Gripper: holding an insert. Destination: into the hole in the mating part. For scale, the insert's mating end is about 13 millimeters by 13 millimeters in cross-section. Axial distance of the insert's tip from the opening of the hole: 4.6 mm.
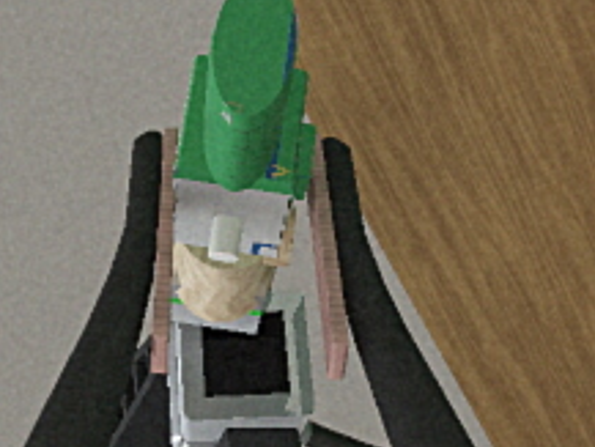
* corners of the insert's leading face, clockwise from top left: [185, 245], [263, 257], [253, 332], [173, 320]
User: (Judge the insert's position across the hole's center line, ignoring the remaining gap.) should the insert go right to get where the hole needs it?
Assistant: yes
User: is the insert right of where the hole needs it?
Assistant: no
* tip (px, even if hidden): [219, 288]
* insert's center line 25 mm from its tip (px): [227, 229]
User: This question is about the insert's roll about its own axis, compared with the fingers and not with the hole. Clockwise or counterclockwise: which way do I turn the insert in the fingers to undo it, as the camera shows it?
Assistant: counterclockwise
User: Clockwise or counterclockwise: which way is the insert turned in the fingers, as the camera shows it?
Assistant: clockwise
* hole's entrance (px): [244, 353]
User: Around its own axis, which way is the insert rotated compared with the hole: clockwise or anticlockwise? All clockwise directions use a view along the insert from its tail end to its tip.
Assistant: clockwise
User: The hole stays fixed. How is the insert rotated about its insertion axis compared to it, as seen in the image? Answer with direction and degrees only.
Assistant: clockwise 12 degrees
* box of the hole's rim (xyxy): [200, 310, 291, 397]
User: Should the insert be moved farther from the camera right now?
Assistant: No
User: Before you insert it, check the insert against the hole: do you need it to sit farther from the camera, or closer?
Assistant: Closer
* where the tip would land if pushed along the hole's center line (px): [217, 297]
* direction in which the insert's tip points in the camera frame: [-0.03, 0.43, 0.90]
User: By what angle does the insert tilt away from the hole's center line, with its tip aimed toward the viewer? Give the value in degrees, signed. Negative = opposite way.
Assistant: 0
